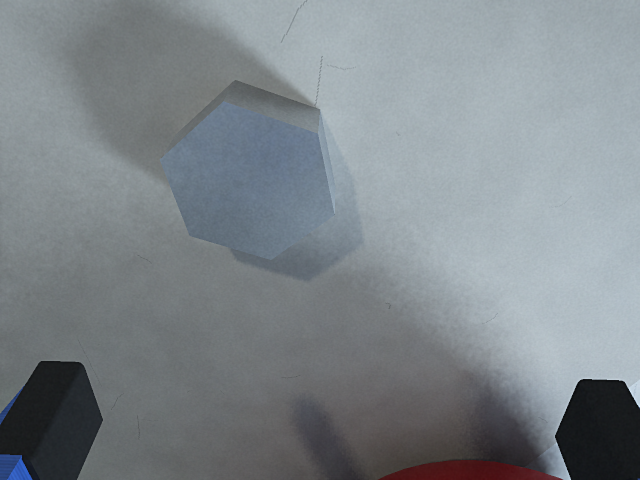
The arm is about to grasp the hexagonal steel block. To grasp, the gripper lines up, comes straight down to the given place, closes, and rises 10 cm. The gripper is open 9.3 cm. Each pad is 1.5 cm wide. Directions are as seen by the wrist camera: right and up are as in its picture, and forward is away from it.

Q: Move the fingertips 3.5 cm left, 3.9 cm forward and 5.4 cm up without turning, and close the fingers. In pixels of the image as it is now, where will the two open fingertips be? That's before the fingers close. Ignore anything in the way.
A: (25, 155) and (366, 164)

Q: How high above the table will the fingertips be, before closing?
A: 1.1 cm

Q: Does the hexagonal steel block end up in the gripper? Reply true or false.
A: true

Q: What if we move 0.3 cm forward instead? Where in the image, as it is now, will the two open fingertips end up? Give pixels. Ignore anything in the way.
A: (101, 388) and (557, 403)

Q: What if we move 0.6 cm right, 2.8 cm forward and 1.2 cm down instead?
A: (163, 407) and (536, 420)

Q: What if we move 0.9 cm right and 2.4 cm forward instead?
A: (173, 364) and (557, 377)

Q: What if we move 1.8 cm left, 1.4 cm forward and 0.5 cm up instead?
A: (41, 353) and (456, 367)

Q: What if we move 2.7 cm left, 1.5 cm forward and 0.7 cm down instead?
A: (4, 406) and (413, 420)

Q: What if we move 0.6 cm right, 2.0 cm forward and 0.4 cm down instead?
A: (157, 384) and (551, 397)
